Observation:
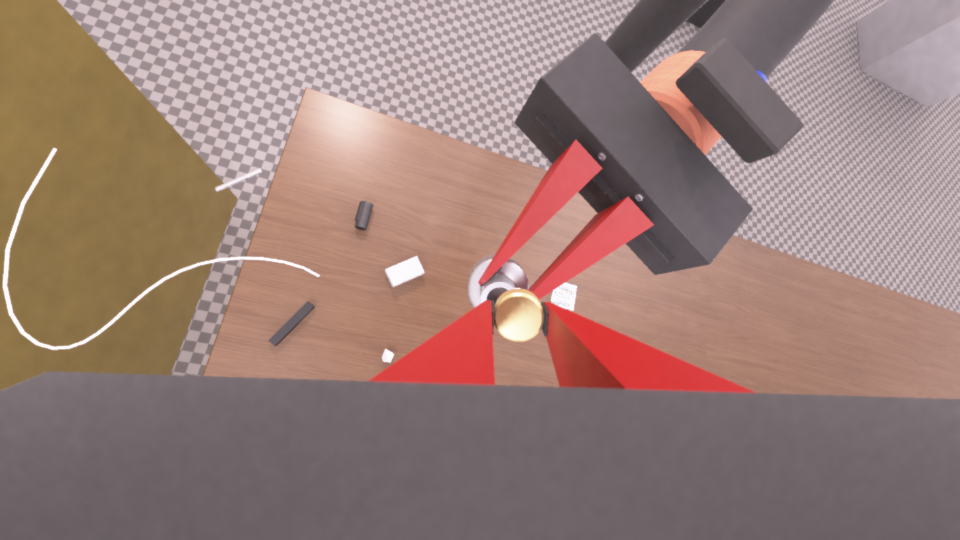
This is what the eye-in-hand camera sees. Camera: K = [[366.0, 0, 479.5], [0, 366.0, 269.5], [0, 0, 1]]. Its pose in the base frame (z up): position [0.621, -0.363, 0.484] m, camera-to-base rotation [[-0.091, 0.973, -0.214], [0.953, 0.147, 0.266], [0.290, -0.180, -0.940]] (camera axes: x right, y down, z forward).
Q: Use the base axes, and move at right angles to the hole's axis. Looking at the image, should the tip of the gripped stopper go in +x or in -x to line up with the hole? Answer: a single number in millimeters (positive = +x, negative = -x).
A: 6.1

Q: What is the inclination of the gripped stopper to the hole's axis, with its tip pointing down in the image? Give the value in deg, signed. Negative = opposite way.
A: -1.2

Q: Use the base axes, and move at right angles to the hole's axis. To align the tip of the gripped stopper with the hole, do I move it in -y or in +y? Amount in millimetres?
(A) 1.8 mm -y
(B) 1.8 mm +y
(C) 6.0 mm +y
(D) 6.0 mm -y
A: D

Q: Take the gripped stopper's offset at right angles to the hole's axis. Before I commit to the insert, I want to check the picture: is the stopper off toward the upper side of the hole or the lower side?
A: It's off toward the upper side in the picture.

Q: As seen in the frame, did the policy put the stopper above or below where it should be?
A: Above

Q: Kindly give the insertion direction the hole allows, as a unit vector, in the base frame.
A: [-0.35, 0.27, -0.90]

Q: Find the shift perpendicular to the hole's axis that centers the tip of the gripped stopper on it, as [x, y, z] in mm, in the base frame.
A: [6.1, -6.0, -4.1]

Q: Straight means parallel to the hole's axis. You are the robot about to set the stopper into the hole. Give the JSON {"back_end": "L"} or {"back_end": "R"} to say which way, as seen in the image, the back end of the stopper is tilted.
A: {"back_end": "L"}

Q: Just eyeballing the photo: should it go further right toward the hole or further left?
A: It should go further left.

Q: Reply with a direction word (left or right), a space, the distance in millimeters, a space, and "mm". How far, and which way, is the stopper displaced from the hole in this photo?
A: right 7.5 mm

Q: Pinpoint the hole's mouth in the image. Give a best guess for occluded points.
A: (499, 300)

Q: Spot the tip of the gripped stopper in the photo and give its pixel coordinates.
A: (517, 301)

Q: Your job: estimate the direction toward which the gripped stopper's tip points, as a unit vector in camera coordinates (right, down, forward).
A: [0.08, -0.16, 0.98]

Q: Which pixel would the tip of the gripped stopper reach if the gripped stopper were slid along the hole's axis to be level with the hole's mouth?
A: (513, 290)

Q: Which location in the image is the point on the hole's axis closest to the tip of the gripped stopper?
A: (501, 313)
